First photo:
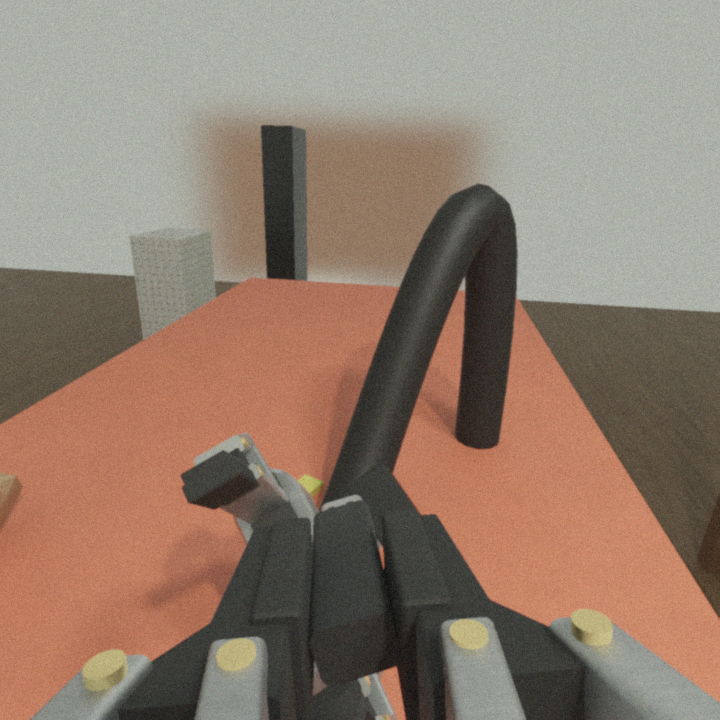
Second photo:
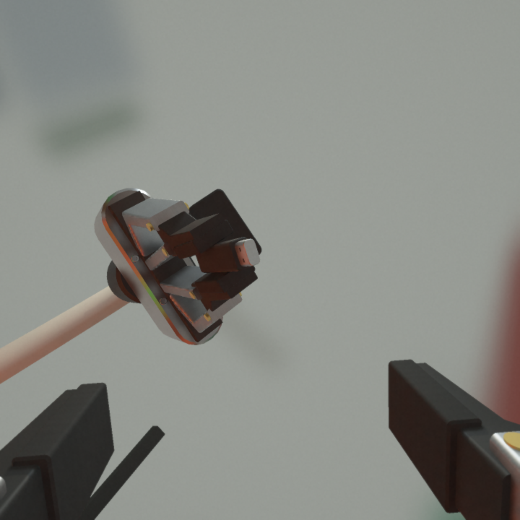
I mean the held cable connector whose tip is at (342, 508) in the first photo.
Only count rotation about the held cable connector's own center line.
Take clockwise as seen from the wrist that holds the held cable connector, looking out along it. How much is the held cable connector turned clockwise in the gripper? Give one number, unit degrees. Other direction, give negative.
-13
